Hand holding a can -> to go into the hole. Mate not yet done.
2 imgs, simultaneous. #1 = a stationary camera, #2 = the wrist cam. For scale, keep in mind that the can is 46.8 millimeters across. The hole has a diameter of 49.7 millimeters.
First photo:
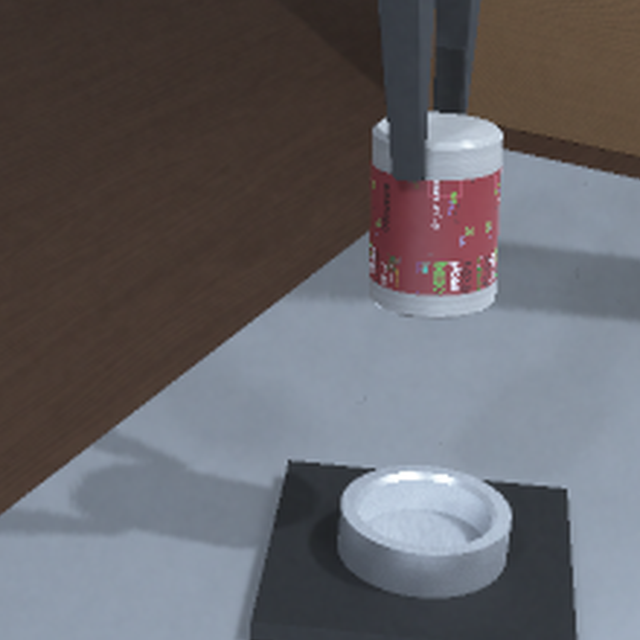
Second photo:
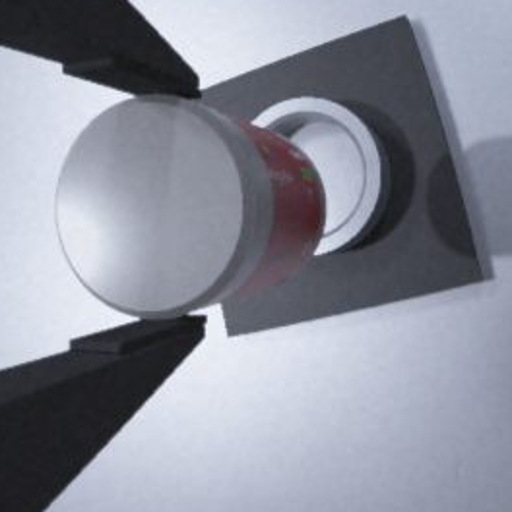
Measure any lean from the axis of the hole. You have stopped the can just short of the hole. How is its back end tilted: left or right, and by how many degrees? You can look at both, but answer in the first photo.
Left, 4°
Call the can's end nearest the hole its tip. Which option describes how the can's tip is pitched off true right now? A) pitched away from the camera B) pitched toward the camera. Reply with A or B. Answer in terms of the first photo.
B
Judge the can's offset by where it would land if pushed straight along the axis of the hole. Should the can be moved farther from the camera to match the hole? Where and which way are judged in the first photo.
No
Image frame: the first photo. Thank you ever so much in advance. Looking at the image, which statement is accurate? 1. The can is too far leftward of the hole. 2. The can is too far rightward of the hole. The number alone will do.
1
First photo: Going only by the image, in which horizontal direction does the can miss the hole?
Leftward
